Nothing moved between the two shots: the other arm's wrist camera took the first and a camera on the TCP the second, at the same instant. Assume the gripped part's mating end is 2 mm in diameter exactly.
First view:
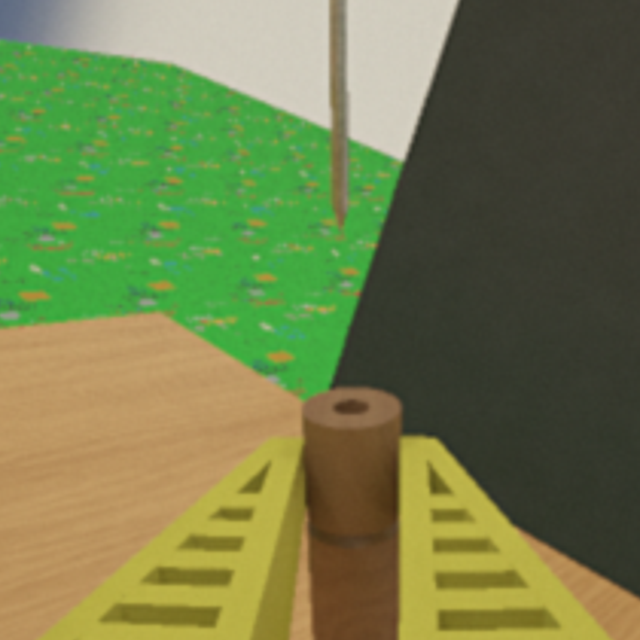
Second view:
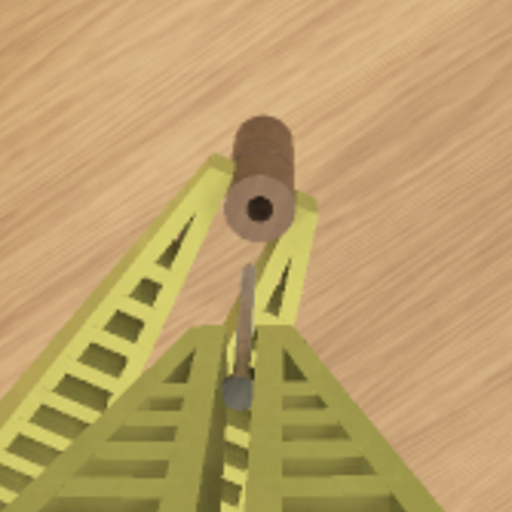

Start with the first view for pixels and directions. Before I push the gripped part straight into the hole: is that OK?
Yes. It's lined up and straight, so push it straight in.
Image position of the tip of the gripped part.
(340, 230)
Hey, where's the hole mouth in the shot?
(351, 407)
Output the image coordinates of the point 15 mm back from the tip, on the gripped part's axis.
(338, 94)
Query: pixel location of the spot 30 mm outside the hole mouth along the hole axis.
(347, 152)
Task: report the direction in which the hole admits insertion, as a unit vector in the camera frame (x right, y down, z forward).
[0.00, 0.95, 0.31]
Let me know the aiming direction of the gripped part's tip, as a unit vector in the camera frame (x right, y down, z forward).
[0.00, 0.95, 0.31]
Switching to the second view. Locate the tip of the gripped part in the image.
(249, 263)
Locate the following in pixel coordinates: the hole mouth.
(259, 209)
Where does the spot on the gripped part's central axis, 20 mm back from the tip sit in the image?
(245, 323)
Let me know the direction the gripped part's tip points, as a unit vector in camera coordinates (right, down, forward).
[0.00, -0.30, 0.95]
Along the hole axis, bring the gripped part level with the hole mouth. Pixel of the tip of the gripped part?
(253, 212)
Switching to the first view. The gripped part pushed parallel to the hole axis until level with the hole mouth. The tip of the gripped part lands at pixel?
(344, 410)
